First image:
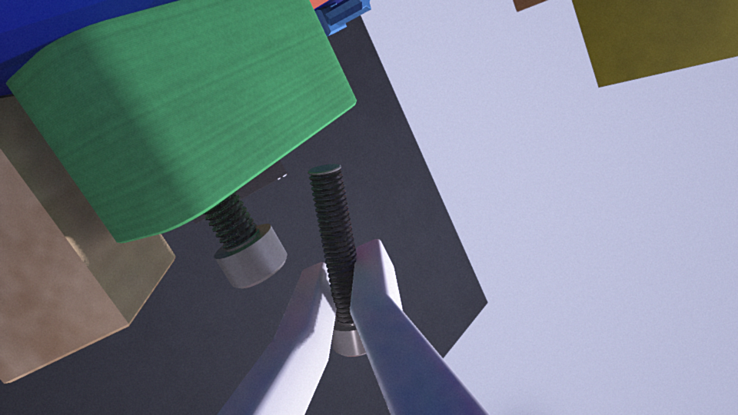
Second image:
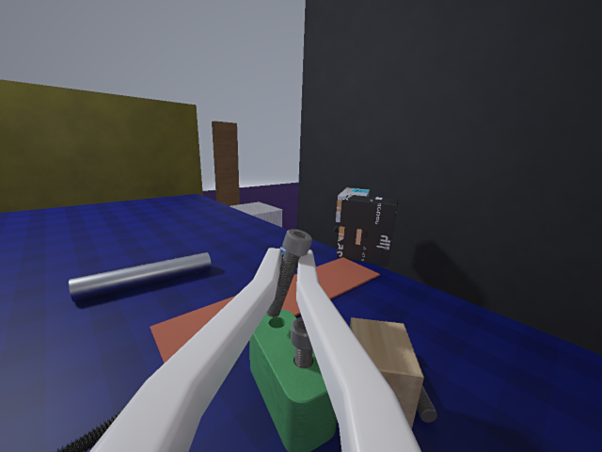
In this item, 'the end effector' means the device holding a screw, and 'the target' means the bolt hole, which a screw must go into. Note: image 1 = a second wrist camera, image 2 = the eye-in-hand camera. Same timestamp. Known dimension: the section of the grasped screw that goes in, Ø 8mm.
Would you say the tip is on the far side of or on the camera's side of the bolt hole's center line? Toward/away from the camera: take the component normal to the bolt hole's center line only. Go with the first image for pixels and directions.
Camera's side
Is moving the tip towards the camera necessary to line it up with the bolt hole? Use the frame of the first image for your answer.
No
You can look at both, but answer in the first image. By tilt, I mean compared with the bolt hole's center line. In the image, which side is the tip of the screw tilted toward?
Right
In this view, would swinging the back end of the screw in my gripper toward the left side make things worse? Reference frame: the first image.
Yes
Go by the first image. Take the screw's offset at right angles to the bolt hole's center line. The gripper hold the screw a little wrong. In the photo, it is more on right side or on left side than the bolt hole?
Right side
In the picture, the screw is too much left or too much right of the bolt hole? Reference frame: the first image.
Too much right
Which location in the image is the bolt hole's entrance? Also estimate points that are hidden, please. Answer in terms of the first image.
(298, 130)
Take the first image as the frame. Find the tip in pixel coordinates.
(324, 167)
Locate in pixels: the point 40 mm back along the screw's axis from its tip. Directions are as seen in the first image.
(352, 322)
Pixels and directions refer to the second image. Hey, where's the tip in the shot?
(272, 312)
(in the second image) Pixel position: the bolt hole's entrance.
(277, 322)
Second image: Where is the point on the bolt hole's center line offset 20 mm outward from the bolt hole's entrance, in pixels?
(277, 290)
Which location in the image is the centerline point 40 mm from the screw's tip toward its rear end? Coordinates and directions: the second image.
(295, 246)
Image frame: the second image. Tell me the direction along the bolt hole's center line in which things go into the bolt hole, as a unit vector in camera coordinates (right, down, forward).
[-0.04, 0.95, 0.30]
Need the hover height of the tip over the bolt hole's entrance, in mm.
9.6 mm
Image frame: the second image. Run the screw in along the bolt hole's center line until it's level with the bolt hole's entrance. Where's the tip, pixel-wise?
(272, 327)
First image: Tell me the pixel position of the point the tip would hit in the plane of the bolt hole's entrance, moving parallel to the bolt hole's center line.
(304, 130)
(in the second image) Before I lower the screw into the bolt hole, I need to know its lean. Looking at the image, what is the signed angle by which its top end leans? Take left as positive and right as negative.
-15.7°
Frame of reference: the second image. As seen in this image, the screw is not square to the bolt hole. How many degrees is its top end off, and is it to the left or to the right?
15.7 degrees, to the right
